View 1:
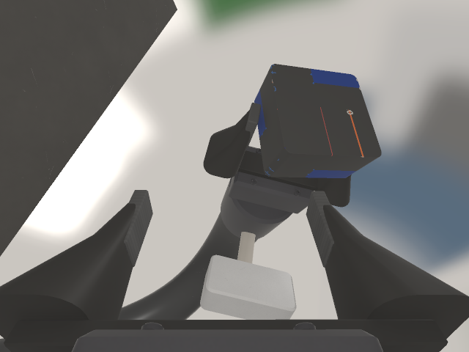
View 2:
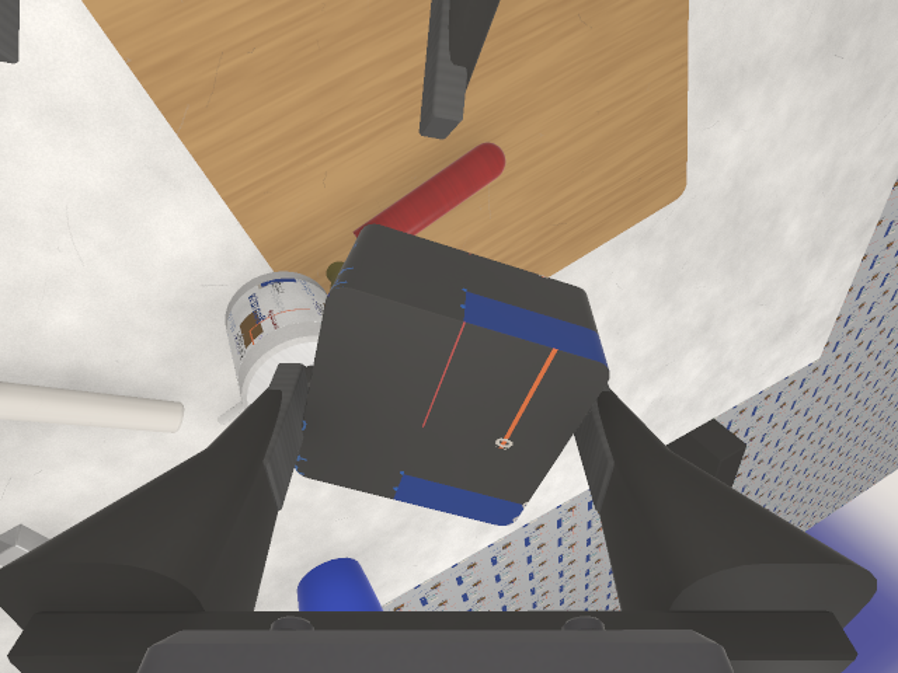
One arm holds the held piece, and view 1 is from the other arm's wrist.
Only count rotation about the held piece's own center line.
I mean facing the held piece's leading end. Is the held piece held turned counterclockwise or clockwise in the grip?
Counterclockwise
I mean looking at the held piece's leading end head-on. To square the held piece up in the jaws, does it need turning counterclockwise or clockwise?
Clockwise
